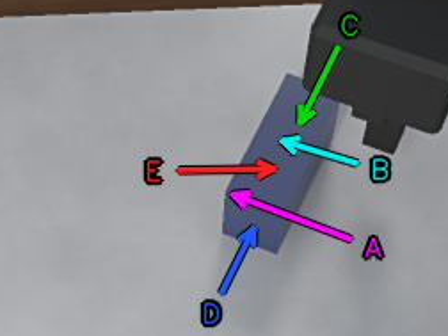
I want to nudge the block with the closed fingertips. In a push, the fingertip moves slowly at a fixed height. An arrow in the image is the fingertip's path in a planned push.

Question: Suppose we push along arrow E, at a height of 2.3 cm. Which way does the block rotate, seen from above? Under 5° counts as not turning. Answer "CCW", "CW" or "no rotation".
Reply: CCW
